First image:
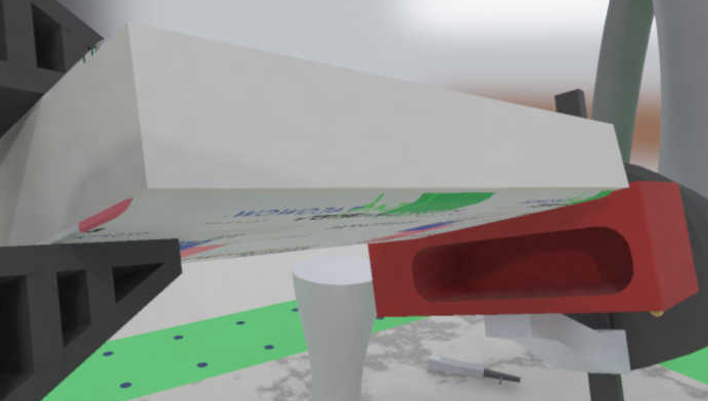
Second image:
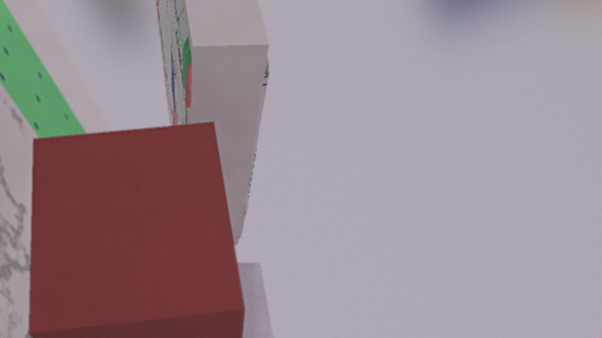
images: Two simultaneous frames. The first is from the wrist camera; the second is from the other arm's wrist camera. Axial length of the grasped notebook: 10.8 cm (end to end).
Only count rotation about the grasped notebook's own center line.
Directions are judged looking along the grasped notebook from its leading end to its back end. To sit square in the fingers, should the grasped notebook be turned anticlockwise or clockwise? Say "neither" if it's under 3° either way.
neither
